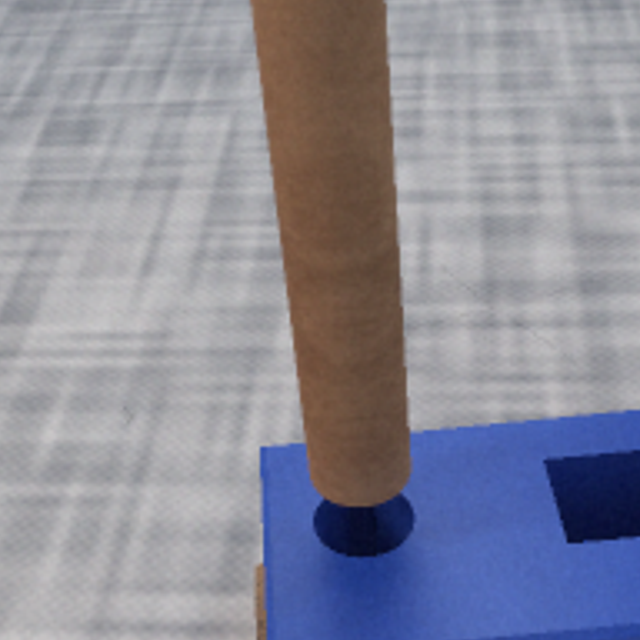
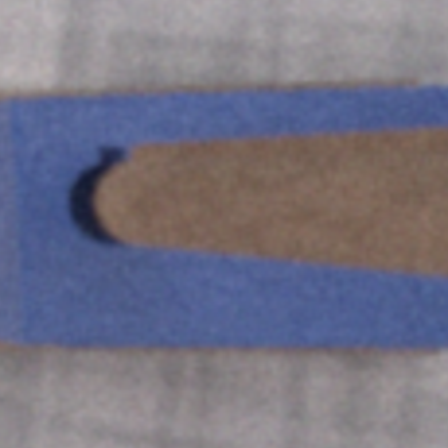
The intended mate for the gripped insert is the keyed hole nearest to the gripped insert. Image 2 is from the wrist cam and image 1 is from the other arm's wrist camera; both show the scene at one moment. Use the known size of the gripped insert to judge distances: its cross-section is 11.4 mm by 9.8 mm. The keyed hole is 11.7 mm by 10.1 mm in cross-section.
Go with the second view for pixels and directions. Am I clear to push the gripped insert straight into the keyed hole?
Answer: Yes. It's lined up and straight, so slide it straight in.
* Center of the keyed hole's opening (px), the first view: (363, 519)
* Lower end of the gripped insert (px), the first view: (360, 471)
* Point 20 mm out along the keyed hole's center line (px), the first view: (351, 363)
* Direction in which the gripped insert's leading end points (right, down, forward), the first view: [0.09, 0.78, 0.62]
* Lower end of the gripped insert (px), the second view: (144, 202)
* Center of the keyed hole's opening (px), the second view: (115, 203)
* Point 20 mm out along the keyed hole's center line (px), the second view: (211, 200)
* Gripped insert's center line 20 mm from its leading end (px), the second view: (248, 205)
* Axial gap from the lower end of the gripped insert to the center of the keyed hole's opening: 7 mm
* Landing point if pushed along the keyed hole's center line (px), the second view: (115, 202)
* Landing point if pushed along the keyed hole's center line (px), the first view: (364, 518)
